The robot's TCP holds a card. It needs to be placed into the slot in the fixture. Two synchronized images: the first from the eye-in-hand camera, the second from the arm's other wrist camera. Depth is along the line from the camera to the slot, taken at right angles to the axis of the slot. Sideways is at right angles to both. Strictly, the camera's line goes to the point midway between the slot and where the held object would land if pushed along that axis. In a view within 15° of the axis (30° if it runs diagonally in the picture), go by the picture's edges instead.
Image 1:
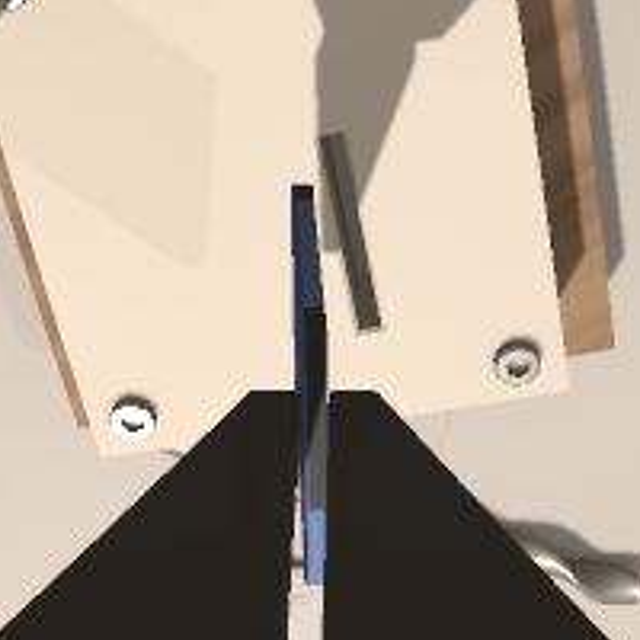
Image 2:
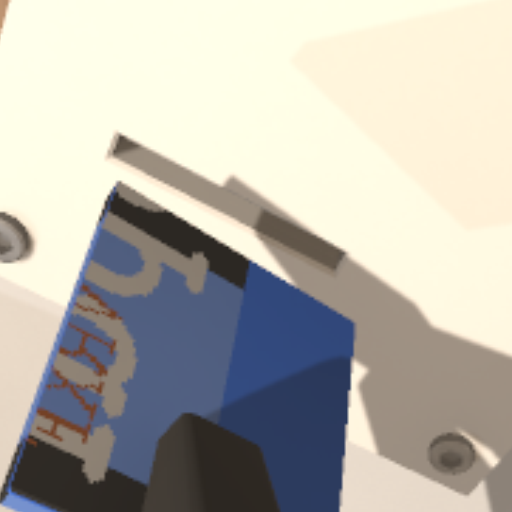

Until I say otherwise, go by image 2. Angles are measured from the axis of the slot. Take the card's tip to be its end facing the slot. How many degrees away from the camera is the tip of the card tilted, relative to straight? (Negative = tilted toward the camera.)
-5°
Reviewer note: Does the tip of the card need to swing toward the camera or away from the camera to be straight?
The tip needs to swing 5° away from the camera.
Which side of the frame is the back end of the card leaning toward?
Right
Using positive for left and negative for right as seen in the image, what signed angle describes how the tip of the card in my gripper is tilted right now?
6°
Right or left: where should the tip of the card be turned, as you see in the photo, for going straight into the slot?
right
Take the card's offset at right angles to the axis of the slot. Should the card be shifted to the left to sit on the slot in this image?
Yes
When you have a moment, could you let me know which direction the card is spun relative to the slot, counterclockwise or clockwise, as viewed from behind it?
Clockwise
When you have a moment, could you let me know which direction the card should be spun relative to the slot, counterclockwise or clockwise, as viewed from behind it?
Counterclockwise
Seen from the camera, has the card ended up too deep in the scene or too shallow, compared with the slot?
Too shallow
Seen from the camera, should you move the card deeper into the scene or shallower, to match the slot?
Deeper
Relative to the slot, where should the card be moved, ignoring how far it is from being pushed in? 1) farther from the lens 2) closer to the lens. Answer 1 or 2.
1
